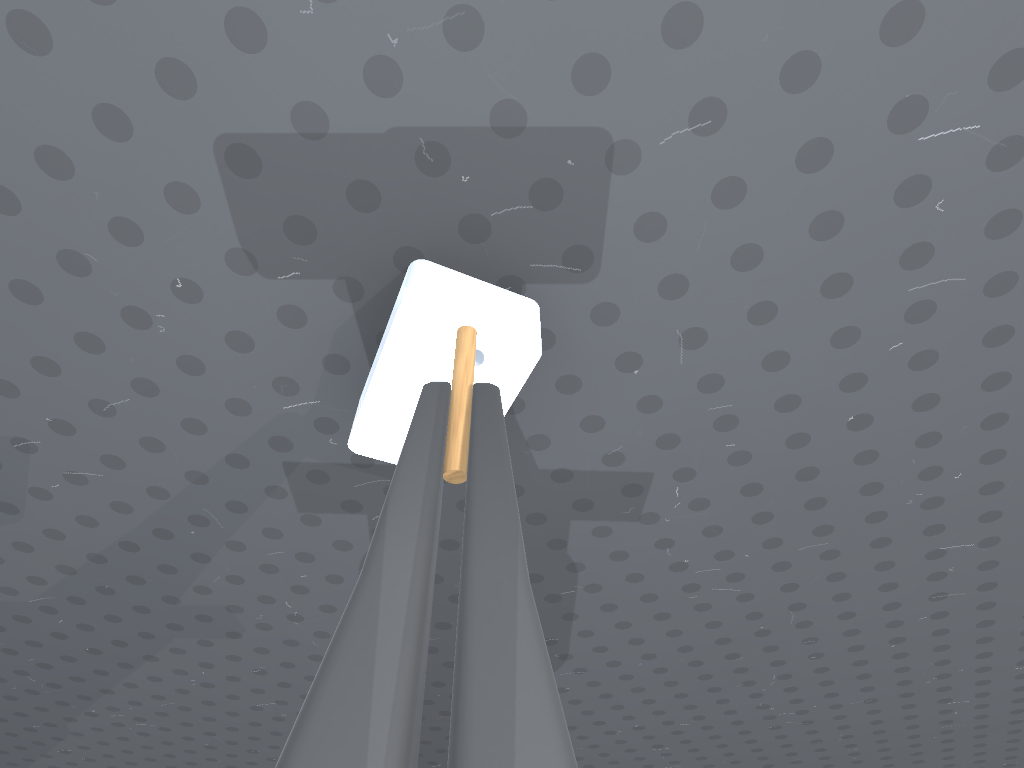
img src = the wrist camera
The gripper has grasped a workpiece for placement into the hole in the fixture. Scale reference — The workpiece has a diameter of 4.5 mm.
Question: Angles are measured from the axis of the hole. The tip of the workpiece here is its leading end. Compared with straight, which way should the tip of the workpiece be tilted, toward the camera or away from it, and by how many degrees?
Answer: Away from the camera, 6°

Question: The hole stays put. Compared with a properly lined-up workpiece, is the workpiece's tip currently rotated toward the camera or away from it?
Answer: The tip is rotated 6° toward the camera.

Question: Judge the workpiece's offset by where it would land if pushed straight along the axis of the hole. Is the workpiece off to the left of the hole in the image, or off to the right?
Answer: It's off to the left.

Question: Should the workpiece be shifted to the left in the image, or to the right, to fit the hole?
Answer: It should be shifted to the right.

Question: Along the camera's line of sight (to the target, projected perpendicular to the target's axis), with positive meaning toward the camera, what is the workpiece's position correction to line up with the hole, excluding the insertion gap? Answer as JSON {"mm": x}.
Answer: {"mm": -10.6}

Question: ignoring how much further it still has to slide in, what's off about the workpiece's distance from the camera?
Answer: it's too close

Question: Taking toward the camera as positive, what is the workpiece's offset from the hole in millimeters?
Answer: 10.6 mm
